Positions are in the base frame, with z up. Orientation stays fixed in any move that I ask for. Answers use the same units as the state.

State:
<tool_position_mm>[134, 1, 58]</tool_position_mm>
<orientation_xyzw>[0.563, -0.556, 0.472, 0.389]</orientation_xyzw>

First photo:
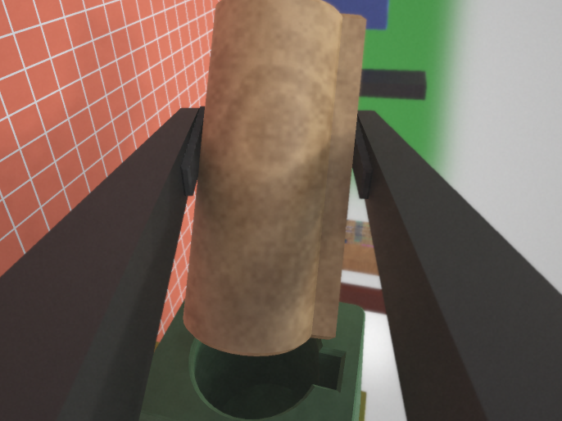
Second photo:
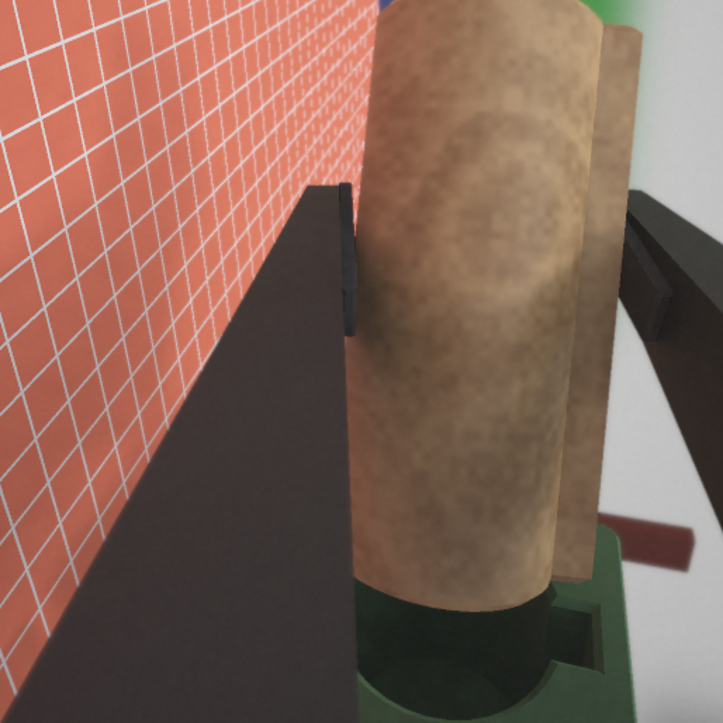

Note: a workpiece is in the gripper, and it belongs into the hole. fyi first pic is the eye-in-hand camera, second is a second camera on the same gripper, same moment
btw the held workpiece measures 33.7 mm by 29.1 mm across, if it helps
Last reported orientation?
[0.563, -0.556, 0.472, 0.389]
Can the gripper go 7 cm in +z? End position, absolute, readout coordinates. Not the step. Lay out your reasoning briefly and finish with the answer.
Now at [134, 1, 58]
Move by [0, 0, 70]
x: 134 + 0 = 134
y: 1 + 0 = 1
z: 58 + 70 = 128
Answer: [134, 1, 128]
